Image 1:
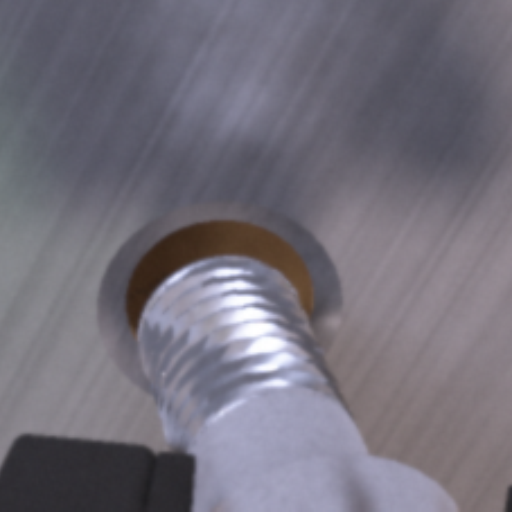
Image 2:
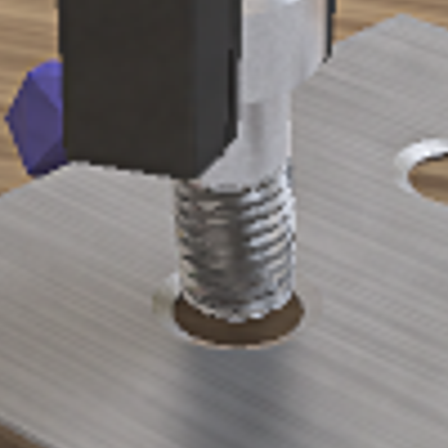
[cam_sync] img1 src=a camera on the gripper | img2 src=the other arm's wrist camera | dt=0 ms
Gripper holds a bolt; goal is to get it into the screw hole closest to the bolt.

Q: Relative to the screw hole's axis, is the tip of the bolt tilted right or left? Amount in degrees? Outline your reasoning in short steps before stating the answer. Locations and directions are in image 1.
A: Tip at (219, 324)
20 mm back along its center line: (285, 498)
If it were straight, that would be at (231, 503)
The difference has a component of 54.0 px right
At about 16.29 px/mm, that's 54.0 / 16.29 = 3.3 mm
Its rear end leans asin(3.3 / 20) = 9° that way, so its tip points left
=> left, 9°
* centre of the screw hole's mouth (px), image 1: (220, 308)
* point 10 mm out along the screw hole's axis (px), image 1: (226, 389)
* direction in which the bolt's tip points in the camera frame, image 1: [-0.26, -0.38, 0.89]
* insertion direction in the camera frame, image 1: [-0.10, -0.39, 0.92]
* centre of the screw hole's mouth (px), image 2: (238, 302)
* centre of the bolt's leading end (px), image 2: (238, 284)
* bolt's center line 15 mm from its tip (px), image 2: (231, 165)
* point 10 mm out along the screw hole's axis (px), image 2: (237, 217)
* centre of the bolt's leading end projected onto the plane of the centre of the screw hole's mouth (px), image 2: (238, 301)
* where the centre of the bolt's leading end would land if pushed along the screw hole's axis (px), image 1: (217, 308)
